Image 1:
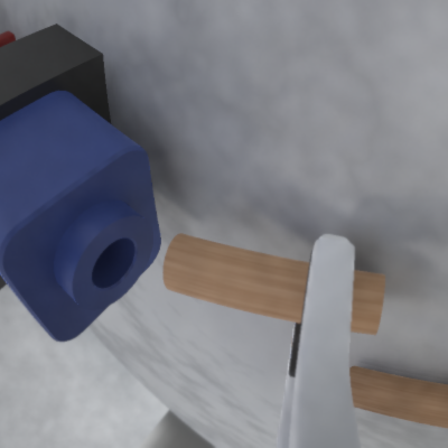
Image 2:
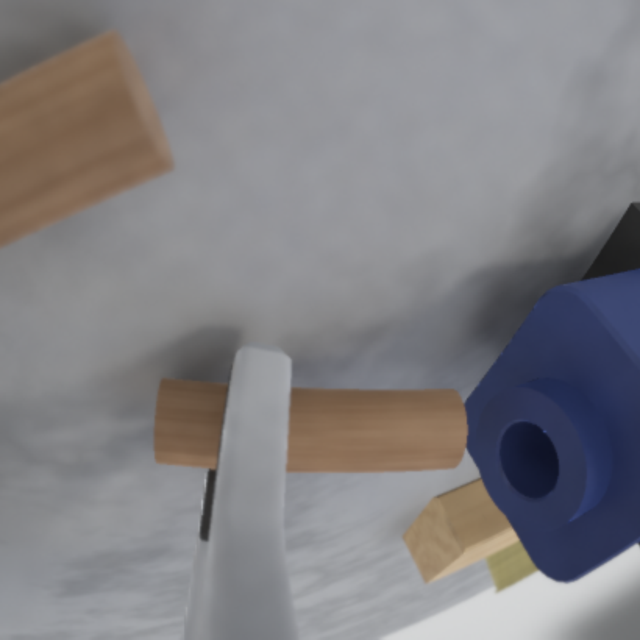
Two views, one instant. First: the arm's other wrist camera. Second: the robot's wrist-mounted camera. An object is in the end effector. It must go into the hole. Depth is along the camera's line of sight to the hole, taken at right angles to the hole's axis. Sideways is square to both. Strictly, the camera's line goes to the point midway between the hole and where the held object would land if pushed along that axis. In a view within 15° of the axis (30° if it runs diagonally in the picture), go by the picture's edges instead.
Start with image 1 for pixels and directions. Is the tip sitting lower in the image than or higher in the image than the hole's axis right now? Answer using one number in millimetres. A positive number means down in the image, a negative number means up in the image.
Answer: -6.6

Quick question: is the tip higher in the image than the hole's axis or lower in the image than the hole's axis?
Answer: Higher

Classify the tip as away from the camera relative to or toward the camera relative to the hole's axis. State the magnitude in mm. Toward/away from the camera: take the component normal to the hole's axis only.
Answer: Away, 2.4 mm

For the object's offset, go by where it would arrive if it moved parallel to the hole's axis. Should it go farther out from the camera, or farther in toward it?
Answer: Farther in toward the camera, 2.4 mm.

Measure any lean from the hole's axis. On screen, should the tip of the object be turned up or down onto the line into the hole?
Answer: up

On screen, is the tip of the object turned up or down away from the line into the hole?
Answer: down
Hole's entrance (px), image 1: [115, 264]
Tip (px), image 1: [176, 261]
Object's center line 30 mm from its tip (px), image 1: [368, 303]
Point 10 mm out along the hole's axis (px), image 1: [161, 303]
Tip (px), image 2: [450, 428]
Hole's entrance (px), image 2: [526, 461]
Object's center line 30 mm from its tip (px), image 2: [176, 422]
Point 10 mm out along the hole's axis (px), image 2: [459, 487]
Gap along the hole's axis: 7.0 mm
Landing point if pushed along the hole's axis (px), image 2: [496, 414]
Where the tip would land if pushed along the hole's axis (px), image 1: [145, 238]

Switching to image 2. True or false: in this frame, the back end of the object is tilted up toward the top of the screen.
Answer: True

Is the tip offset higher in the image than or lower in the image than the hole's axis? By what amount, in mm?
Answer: Higher, 6.6 mm

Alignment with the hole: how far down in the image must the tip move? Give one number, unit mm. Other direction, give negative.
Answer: 6.6
